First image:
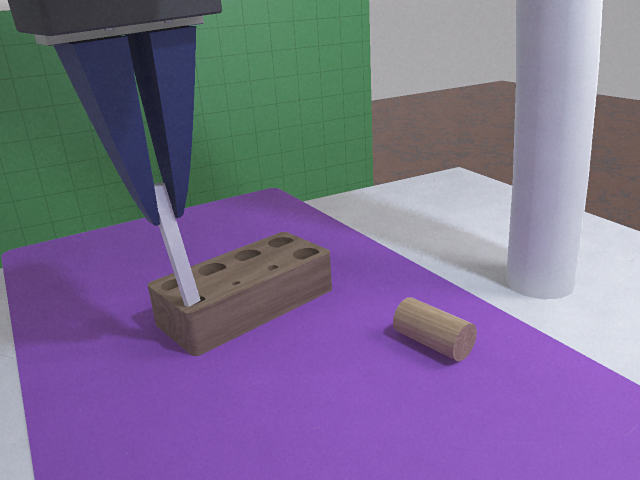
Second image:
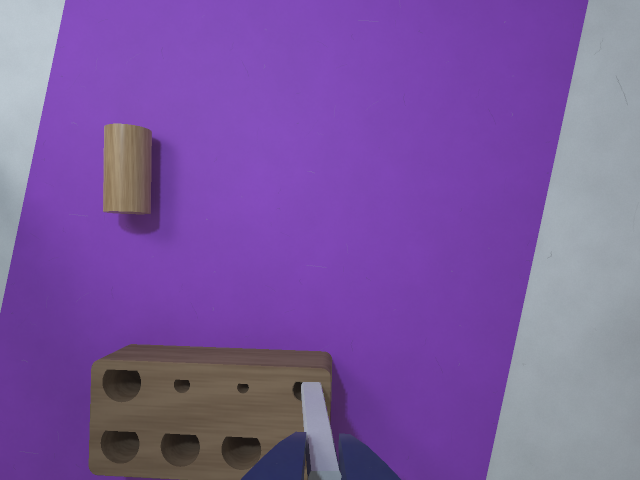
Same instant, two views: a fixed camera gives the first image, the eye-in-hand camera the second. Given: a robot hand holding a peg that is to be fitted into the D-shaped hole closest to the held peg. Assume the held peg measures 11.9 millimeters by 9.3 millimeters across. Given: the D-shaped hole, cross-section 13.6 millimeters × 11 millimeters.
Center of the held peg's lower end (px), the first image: [192, 302]
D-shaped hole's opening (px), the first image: [195, 300]
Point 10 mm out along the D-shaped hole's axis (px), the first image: [193, 288]
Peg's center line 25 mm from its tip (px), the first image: [183, 273]
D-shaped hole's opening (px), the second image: [304, 390]
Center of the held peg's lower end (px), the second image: [311, 388]
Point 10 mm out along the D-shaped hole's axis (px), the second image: [303, 396]
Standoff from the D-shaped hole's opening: 1 mm
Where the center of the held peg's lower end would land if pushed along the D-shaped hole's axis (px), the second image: [311, 387]
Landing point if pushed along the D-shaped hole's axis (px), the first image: [192, 303]
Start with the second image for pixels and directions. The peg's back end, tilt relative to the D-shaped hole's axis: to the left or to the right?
Right
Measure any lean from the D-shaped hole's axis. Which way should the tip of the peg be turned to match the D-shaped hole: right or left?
Right
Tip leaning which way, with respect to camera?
Away from the camera.
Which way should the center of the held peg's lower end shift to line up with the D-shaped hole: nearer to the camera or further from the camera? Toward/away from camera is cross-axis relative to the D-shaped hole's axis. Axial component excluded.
Further
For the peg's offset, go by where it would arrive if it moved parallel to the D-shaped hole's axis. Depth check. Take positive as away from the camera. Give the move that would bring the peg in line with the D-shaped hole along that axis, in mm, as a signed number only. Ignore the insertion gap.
+2
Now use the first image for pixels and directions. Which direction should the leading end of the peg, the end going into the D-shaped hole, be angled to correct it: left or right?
left
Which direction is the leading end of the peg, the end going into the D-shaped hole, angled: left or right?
right
